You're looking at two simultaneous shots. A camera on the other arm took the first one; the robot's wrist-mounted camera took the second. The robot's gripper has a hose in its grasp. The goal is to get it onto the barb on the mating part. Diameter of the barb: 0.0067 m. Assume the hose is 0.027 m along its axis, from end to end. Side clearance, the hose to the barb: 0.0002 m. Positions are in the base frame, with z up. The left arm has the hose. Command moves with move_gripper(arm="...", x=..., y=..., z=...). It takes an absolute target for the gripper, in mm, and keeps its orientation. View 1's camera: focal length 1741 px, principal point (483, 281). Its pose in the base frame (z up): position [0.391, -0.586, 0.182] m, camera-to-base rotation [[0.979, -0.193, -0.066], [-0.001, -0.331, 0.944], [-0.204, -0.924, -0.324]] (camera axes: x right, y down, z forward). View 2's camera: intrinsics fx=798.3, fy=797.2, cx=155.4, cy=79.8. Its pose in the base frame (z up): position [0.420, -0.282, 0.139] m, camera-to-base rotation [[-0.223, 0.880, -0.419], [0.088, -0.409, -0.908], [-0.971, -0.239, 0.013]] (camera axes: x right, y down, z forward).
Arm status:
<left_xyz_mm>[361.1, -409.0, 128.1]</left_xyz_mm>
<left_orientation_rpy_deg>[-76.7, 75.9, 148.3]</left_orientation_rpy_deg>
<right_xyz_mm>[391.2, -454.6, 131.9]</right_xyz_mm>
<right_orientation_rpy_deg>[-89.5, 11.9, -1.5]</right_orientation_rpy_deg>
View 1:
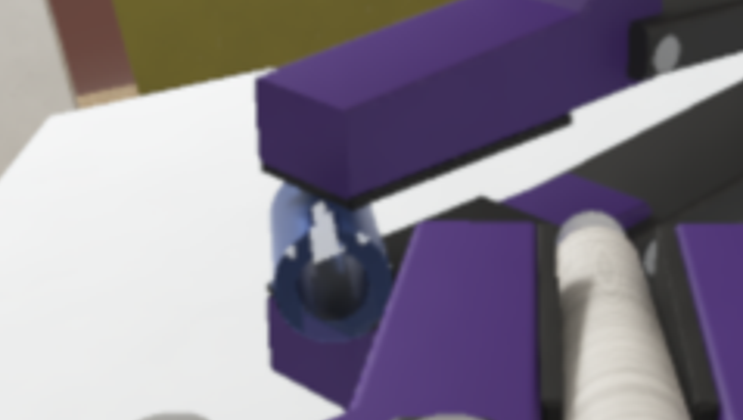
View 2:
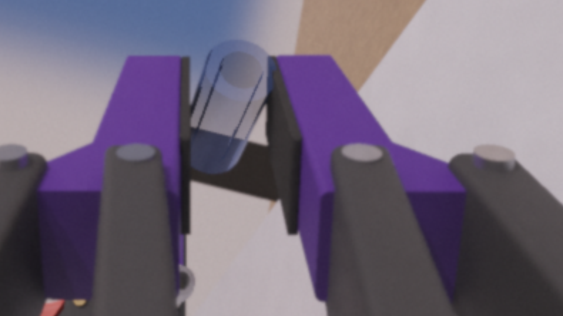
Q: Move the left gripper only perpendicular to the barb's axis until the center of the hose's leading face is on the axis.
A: move_gripper(arm="left", x=386.9, y=-409.0, z=127.9)
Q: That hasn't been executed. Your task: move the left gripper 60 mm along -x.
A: move_gripper(arm="left", x=301.1, y=-409.0, z=128.1)
